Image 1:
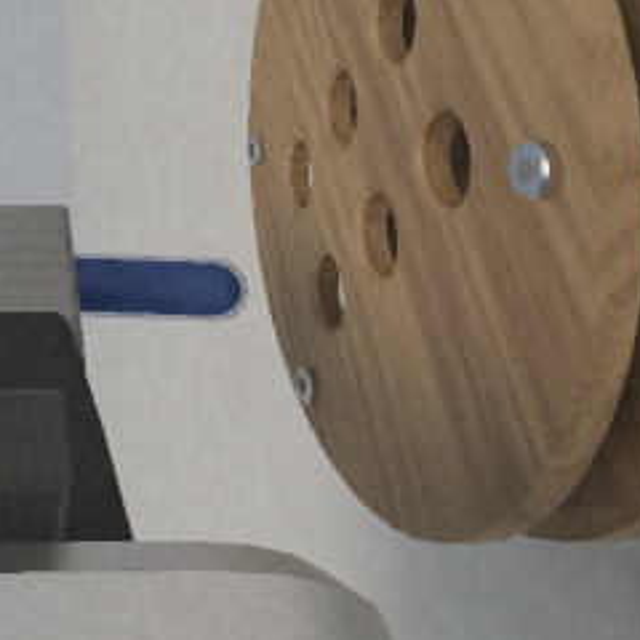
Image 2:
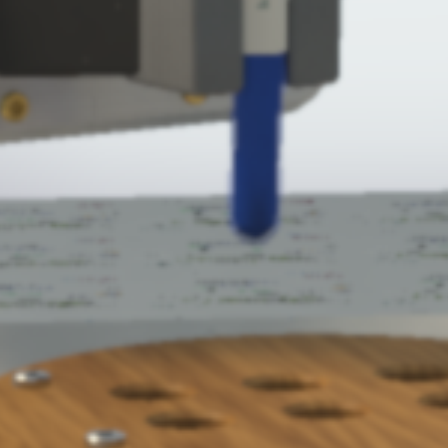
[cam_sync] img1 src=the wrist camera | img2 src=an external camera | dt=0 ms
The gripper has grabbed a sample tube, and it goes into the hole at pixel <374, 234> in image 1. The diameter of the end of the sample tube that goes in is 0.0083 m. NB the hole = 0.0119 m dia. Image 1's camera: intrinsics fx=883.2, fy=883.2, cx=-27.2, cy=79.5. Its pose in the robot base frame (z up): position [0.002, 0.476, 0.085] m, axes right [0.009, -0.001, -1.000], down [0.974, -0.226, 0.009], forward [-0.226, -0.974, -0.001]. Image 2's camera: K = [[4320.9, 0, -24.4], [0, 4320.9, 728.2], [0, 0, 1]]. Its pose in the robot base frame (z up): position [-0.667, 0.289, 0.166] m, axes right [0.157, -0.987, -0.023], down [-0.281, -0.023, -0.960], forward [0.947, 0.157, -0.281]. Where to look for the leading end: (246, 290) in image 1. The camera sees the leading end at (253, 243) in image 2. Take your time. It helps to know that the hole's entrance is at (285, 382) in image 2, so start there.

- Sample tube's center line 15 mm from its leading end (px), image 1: (134, 286)
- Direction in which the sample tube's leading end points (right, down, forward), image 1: [1.00, 0.03, -0.04]
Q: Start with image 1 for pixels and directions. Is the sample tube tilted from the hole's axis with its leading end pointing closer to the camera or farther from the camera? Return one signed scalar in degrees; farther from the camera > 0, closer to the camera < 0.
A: -2
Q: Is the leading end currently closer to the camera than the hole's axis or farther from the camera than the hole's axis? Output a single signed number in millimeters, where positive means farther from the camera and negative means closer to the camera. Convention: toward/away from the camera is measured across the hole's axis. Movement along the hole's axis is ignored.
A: -6
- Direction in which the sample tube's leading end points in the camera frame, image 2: [-0.01, 0.94, 0.33]
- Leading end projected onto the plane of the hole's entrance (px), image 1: (399, 289)
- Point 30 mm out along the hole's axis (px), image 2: (285, 191)
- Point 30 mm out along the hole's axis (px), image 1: (164, 236)
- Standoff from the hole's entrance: 21 mm
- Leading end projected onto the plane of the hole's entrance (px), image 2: (254, 372)
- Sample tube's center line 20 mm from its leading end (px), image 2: (257, 117)
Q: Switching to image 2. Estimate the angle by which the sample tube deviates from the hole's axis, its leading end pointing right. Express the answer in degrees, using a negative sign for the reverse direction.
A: -2
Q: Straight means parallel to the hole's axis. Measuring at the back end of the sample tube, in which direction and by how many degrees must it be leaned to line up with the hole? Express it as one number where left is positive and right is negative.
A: +2°
